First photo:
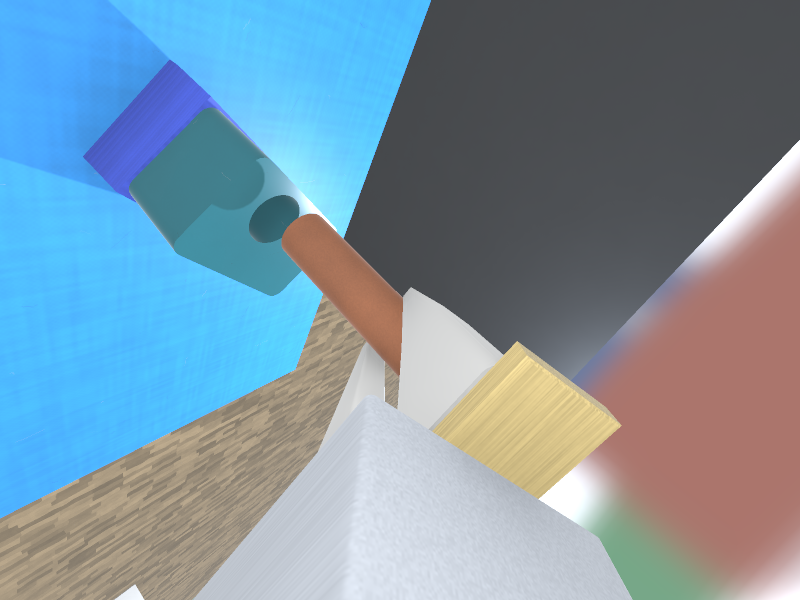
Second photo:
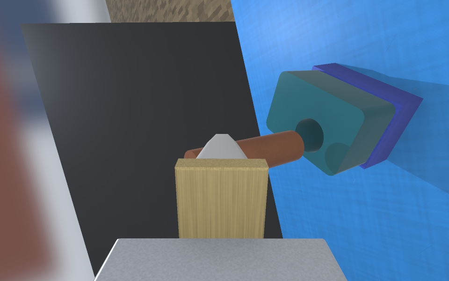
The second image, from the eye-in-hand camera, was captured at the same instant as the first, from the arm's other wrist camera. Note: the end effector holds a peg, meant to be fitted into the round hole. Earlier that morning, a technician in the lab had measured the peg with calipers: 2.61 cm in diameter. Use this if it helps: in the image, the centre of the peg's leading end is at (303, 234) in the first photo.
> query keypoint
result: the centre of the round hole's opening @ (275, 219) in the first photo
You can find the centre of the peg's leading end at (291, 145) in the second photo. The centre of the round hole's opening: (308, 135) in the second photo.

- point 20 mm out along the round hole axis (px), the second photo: (292, 139)
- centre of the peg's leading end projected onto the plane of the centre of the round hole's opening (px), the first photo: (281, 211)
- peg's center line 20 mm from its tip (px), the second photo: (274, 149)
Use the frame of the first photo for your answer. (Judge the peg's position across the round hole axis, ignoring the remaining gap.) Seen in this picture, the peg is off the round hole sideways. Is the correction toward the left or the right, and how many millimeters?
Toward the left, 5.3 mm
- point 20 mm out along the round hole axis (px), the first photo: (296, 242)
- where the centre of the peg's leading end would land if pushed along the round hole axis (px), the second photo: (307, 141)
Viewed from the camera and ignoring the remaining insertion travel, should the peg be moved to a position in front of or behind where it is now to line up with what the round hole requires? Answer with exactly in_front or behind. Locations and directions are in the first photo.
behind
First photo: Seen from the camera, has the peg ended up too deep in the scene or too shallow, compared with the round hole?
Too shallow
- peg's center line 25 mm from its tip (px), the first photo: (332, 264)
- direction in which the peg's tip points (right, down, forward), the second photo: [0.83, -0.17, 0.53]
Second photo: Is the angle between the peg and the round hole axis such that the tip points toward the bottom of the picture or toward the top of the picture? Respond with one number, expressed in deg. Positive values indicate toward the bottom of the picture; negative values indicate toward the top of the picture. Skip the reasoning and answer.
+1
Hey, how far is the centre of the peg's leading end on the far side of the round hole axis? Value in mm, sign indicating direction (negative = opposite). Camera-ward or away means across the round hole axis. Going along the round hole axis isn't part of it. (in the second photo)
+2.7
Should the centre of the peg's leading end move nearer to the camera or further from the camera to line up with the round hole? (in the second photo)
nearer
